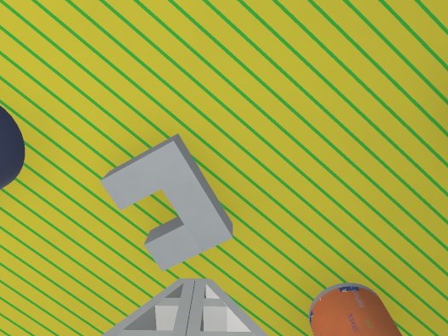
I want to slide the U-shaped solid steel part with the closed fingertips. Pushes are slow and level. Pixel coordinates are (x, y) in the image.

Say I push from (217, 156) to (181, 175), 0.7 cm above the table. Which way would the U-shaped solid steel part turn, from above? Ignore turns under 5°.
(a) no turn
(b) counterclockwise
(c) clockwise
b

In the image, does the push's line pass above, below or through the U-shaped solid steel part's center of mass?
Above it
